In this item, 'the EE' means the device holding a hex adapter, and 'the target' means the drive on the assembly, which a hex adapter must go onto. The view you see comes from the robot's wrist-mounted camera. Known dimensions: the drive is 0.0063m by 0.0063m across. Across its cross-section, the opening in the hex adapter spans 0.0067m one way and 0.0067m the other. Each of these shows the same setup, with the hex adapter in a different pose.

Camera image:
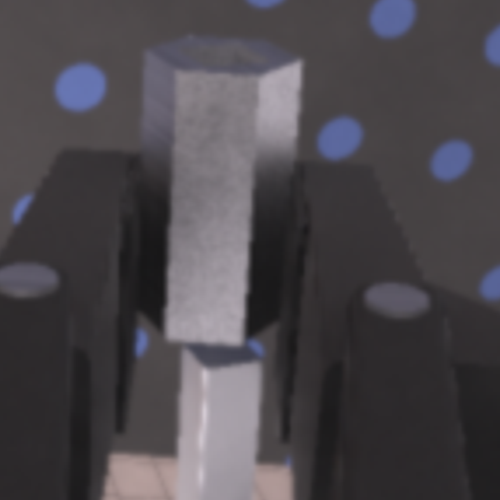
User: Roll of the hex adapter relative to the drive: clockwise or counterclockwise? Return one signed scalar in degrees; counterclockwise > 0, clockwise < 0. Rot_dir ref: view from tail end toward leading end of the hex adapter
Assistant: 3
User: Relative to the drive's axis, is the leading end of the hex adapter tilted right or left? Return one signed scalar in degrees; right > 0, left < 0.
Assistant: 0
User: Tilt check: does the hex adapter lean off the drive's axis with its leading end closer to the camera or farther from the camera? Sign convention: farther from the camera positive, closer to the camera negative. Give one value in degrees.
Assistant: -1
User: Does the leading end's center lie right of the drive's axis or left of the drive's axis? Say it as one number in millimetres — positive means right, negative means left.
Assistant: -1.6
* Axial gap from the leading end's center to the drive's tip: 4.3 mm

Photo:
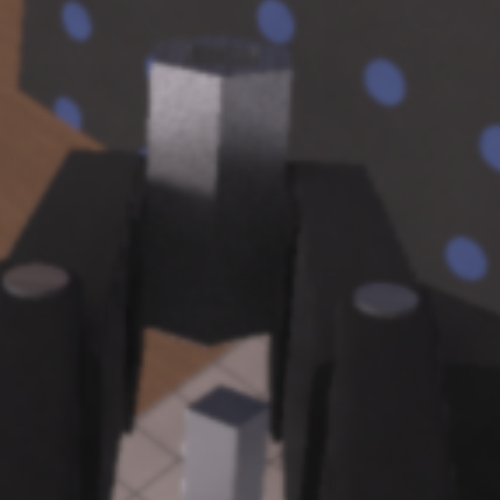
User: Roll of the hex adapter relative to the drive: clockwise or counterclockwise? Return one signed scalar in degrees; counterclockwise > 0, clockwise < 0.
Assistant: 34
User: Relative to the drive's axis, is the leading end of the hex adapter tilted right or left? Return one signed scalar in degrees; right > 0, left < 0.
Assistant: 0
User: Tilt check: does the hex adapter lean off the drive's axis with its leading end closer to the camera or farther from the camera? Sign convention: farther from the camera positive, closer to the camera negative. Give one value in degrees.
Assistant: 0
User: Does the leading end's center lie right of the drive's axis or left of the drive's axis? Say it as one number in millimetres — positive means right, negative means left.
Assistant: -2.5
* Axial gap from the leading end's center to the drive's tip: 8.4 mm

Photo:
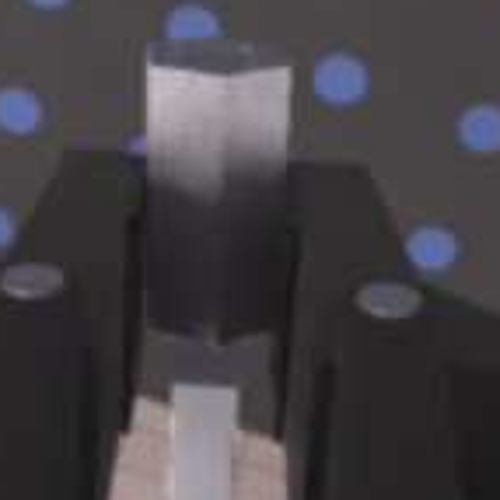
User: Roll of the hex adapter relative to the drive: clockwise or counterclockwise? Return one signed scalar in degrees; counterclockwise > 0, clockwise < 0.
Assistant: 8
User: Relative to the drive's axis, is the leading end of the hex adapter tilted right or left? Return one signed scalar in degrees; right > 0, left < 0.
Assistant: 1
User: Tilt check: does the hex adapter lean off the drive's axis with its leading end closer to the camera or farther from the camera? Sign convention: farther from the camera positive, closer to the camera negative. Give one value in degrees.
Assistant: 0
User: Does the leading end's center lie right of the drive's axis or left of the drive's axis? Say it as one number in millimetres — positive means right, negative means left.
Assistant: 0.1
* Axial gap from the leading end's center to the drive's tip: 5.6 mm

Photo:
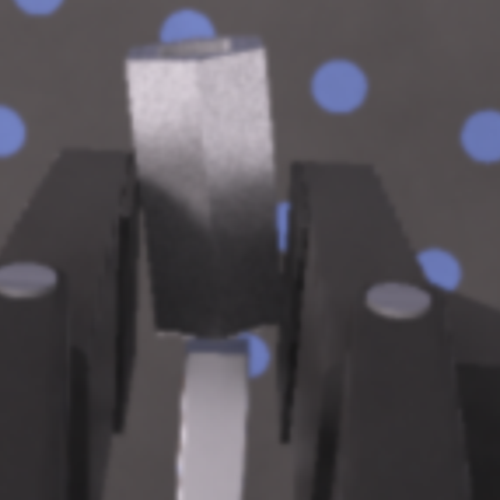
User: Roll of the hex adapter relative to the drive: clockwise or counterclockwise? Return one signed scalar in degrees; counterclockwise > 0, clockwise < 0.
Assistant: 2
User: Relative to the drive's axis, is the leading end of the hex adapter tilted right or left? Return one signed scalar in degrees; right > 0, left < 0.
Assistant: 8
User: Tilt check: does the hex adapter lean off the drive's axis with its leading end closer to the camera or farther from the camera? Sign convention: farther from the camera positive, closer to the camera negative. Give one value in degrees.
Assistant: 5
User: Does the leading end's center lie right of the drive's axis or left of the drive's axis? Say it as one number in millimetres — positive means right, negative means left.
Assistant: 0.0
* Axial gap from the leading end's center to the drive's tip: 3.0 mm

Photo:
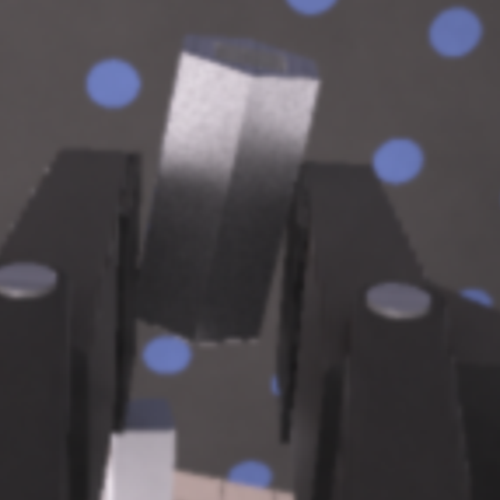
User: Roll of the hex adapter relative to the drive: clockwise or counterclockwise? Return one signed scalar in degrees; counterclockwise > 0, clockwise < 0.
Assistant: -10
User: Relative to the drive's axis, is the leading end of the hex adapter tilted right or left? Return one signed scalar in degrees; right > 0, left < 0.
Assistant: -8
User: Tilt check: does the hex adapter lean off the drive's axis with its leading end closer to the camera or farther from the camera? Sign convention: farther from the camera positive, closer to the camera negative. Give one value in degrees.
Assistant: -1
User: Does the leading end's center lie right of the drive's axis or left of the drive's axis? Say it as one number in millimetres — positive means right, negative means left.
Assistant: 5.0
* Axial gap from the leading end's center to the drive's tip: 9.5 mm

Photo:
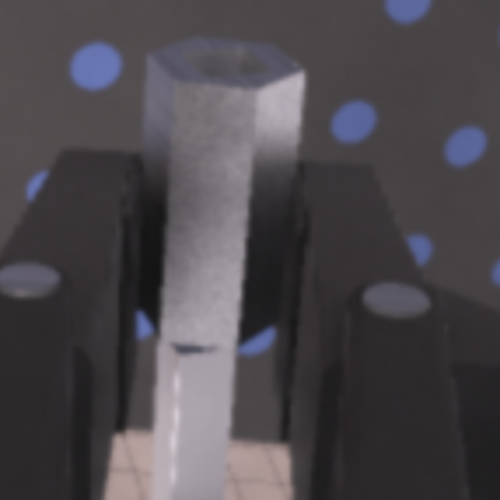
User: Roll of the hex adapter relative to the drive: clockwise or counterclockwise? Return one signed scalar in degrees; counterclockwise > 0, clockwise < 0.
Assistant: 1
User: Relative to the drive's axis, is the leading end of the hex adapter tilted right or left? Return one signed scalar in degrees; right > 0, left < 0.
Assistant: -1
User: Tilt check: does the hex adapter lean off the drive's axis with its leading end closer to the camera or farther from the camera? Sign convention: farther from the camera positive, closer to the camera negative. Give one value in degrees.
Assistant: 3
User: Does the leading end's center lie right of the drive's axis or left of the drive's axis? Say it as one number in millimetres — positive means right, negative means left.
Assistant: 0.9
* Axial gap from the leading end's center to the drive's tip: 4.4 mm

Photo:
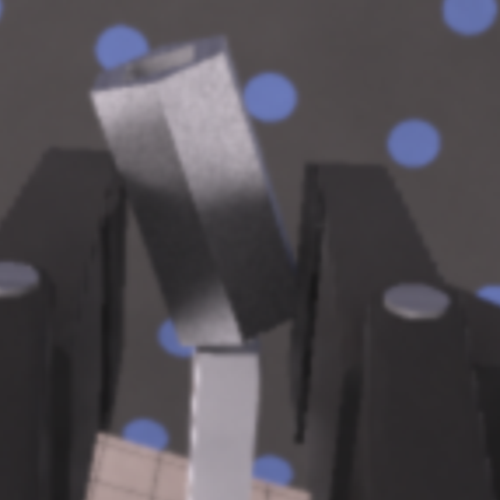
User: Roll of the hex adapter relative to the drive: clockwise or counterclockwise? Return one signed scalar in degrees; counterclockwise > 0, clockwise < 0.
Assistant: -2
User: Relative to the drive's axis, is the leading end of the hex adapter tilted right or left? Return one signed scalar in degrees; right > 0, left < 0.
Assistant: 20
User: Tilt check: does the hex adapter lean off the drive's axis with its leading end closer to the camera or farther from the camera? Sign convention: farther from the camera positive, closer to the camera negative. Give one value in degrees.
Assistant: 1
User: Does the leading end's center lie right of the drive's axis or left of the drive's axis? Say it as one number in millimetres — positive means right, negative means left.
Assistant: 1.3
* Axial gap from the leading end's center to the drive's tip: 2.9 mm

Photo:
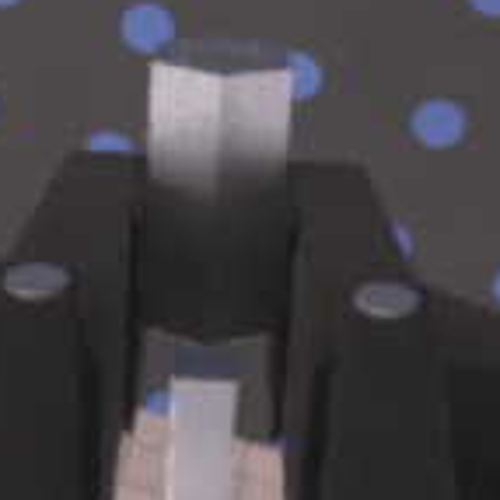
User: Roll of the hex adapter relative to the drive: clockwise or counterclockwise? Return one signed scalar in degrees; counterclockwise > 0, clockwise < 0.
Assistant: 0
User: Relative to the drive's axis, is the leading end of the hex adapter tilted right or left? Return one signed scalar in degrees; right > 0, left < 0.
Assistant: 0
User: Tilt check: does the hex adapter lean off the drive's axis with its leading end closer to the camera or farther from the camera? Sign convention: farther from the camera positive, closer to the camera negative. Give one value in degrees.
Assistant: 0
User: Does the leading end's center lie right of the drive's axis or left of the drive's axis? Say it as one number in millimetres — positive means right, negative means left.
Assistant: 0.0
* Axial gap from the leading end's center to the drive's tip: 5.6 mm
